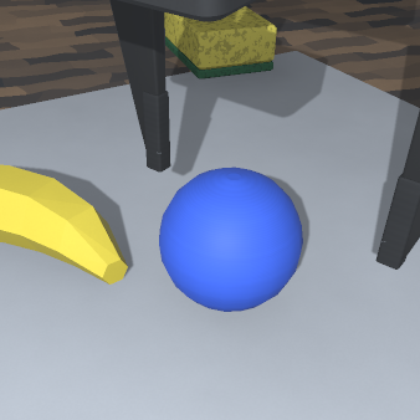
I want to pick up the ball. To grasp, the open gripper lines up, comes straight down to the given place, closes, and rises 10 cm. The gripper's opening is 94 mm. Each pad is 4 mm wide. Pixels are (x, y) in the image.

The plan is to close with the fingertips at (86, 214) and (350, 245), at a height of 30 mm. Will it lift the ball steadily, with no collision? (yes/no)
yes
